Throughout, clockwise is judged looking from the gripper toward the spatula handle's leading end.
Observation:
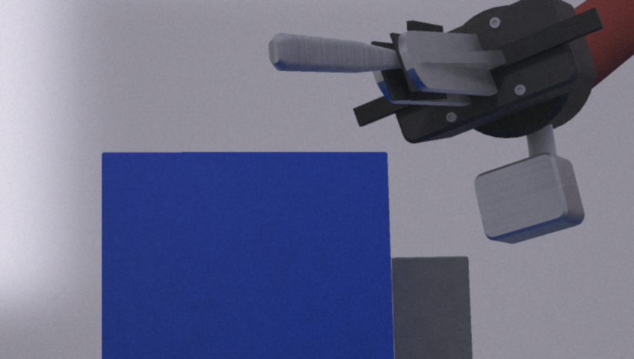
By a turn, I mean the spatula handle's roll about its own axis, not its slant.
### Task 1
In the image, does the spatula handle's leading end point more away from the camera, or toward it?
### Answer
toward
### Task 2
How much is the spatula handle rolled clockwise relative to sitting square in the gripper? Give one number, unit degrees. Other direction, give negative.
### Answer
-18
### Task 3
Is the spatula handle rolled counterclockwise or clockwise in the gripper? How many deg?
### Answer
counterclockwise, 18°
